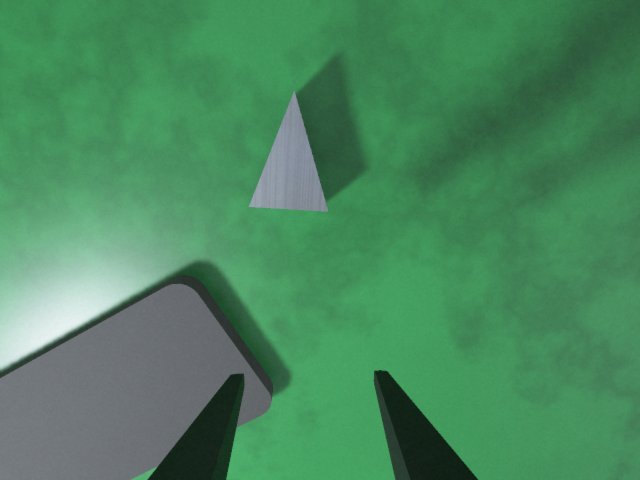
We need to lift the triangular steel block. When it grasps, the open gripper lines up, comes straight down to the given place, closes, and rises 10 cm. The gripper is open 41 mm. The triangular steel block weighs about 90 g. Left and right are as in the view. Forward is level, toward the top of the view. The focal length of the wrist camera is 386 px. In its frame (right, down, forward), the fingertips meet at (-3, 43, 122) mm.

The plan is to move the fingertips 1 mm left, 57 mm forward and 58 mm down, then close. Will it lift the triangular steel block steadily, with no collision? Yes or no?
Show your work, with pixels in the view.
Open fingertips: (255, 172) and (354, 171)
Their height above the table: 2 mm
Way in: clear.
The fingers overlap it by 15 mm from their tips.
Width at the pads: 24 mm
Once gripped, the pads press on it about 20° from head-on.
Weight: about 90 g
Center of mass: (291, 169), 2 mm horizontally from the middle of where it's gripped
The pads can hold that.
Answer: Yes
